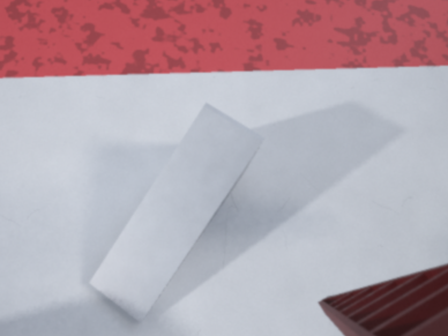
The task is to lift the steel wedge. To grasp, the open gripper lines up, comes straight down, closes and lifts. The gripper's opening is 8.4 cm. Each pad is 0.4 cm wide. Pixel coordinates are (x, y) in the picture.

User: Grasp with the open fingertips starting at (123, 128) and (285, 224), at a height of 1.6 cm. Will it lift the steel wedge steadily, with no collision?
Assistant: Yes
